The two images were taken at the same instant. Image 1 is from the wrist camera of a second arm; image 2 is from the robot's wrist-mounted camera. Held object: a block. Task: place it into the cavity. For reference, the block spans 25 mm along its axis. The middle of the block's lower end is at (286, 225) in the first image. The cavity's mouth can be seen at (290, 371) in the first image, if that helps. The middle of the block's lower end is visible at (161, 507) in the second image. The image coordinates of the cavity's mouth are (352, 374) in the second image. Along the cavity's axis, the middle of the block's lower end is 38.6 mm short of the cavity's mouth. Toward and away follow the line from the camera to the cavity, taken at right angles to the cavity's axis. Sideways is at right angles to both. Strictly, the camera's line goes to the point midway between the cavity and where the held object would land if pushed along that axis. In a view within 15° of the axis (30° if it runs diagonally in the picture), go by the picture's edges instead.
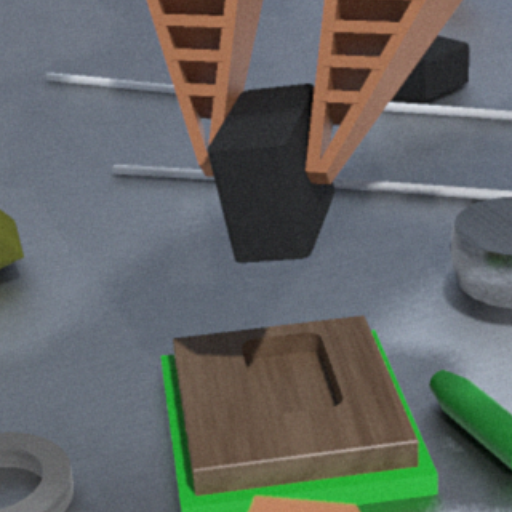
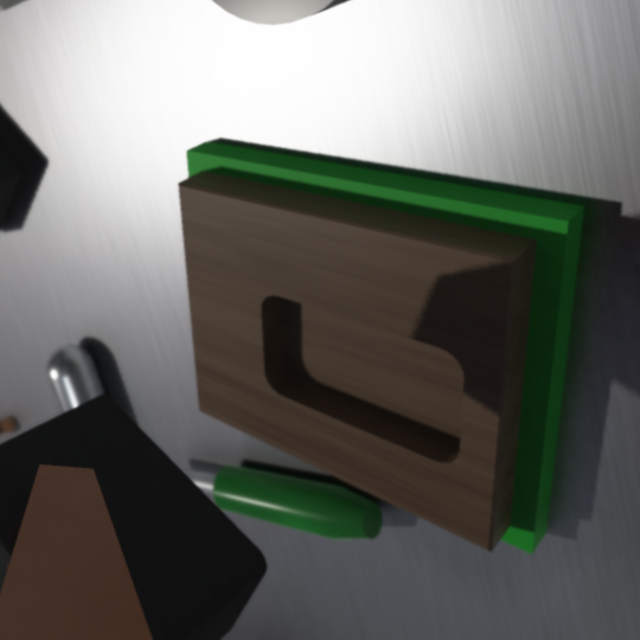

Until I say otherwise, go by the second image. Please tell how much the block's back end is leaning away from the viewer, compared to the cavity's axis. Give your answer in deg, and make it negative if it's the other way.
-7.1
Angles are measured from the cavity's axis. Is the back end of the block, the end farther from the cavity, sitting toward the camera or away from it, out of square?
Toward the camera
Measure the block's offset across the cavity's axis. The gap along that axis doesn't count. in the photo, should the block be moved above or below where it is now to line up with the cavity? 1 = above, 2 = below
2
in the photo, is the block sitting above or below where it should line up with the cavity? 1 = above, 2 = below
1
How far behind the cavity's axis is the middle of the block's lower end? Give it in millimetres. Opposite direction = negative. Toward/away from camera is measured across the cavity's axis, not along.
+2.7
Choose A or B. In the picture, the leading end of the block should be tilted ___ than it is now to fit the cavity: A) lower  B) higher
B
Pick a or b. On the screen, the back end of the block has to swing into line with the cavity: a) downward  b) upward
a
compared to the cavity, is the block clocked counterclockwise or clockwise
clockwise
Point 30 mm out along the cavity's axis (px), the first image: (284, 253)
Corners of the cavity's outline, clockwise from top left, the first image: (239, 340), (319, 330), (346, 405), (258, 416)
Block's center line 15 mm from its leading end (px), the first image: (272, 160)
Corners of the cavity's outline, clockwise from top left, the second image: (260, 290), (465, 356), (458, 471), (265, 389)
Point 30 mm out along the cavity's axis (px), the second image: (230, 483)
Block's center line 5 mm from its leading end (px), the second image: (134, 525)
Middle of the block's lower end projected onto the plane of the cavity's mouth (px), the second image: (327, 366)
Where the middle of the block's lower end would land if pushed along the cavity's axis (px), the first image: (294, 381)
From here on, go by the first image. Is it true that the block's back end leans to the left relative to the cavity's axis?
Yes
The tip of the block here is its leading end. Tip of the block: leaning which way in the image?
Right
